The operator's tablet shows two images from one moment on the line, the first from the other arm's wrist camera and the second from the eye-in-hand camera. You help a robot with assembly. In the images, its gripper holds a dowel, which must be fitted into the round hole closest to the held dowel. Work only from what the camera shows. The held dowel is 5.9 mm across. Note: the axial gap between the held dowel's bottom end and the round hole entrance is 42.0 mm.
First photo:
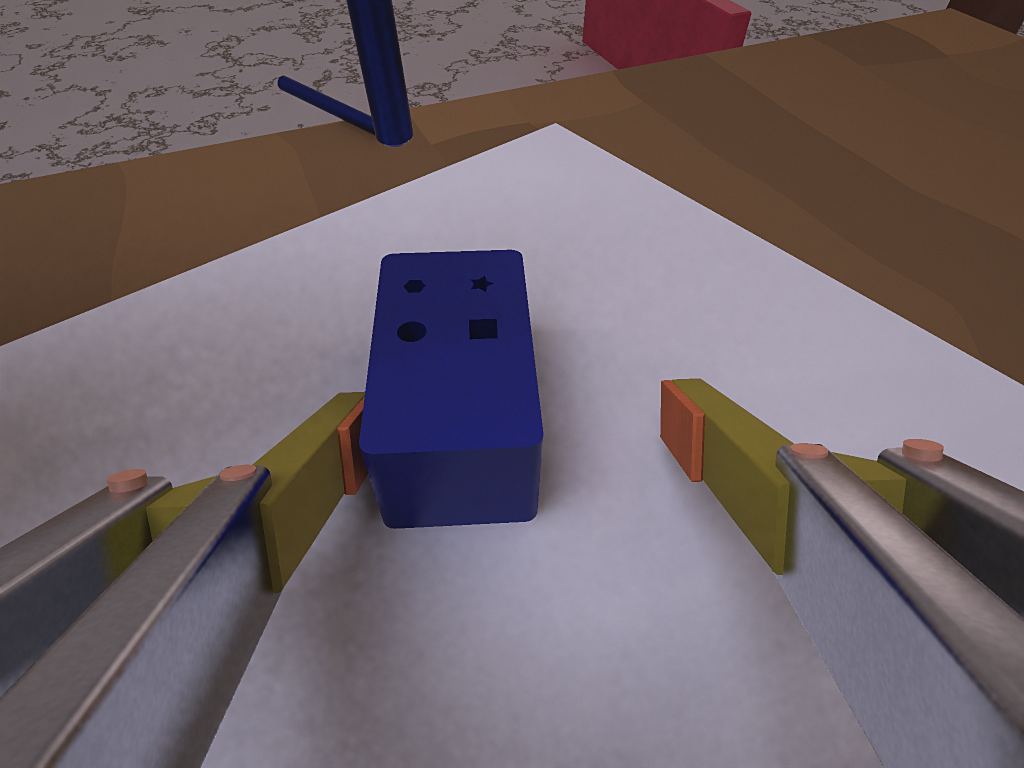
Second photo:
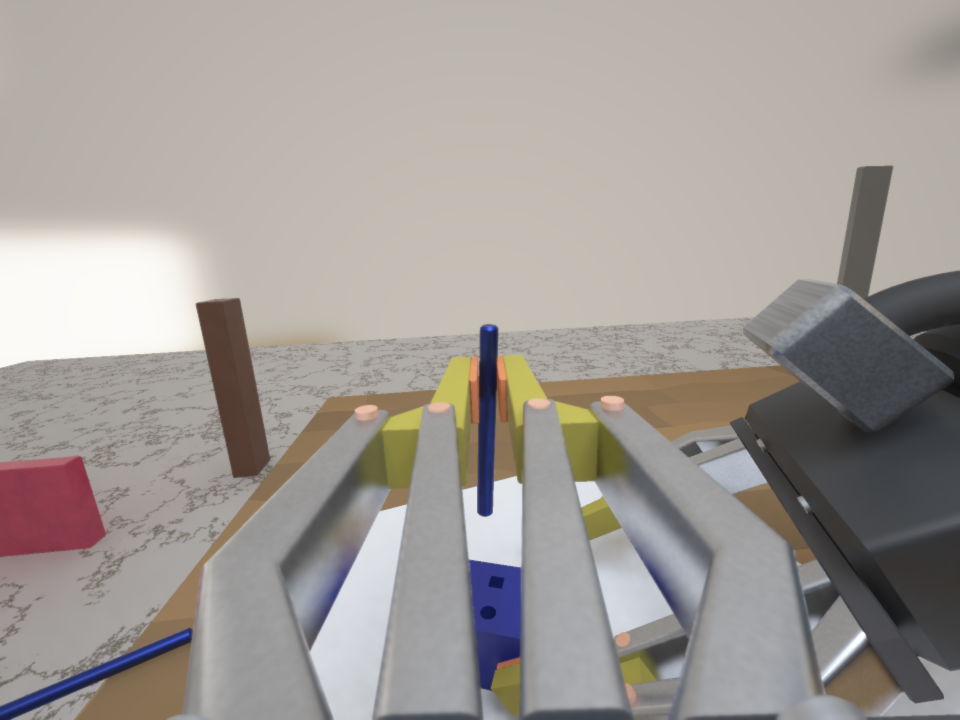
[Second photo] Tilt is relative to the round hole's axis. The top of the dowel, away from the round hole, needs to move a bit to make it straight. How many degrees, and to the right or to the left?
3° to the left

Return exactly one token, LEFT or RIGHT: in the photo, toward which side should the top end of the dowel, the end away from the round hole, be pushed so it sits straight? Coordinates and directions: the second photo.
LEFT

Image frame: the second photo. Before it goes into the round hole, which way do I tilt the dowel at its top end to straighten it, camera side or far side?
Far side

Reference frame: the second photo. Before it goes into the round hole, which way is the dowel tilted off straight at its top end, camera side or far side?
Camera side

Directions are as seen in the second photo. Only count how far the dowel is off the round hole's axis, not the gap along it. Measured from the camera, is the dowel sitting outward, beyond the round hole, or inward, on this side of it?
Outward
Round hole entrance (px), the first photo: x=411, y=331
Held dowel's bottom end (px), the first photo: x=395, y=139
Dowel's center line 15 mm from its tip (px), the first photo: x=376, y=39
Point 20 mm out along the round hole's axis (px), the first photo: x=399, y=253
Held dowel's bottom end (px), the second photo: x=484, y=512
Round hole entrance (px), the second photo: x=488, y=612
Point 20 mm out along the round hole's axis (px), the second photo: x=486, y=568
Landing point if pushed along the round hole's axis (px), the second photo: x=489, y=607
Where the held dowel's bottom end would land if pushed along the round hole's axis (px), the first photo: x=422, y=330
